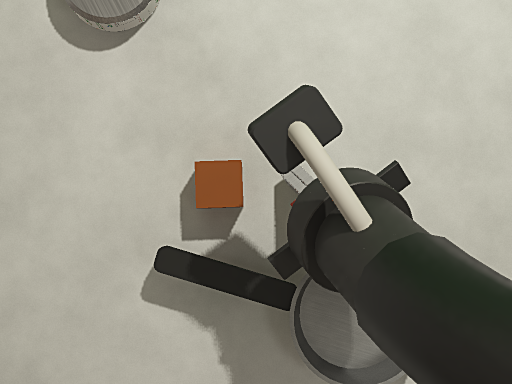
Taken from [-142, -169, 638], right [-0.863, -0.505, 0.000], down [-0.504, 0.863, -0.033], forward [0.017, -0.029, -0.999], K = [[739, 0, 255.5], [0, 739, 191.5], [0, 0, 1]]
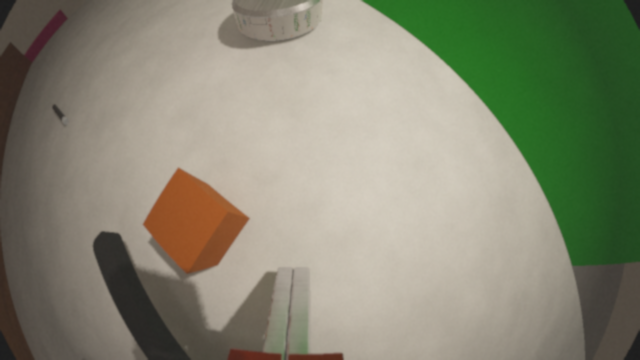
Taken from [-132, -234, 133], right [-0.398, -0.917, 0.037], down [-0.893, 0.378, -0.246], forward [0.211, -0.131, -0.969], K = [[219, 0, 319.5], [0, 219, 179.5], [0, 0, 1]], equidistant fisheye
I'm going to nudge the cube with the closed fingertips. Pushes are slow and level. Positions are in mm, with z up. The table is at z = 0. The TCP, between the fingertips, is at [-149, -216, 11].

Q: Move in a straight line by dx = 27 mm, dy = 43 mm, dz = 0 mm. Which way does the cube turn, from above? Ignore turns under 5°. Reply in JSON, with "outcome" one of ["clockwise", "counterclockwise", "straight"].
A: {"outcome": "clockwise"}

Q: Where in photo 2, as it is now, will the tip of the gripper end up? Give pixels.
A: [210, 256]

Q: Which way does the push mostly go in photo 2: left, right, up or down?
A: left

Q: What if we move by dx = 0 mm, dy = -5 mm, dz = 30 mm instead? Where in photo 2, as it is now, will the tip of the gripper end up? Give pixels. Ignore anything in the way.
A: [299, 284]
